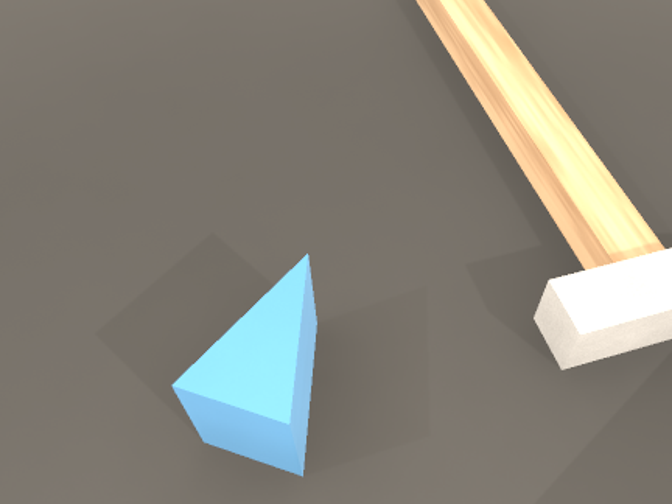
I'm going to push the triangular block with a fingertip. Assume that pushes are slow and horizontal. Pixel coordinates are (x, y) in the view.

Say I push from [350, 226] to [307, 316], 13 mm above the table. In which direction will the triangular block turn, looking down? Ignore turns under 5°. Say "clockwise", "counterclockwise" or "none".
none
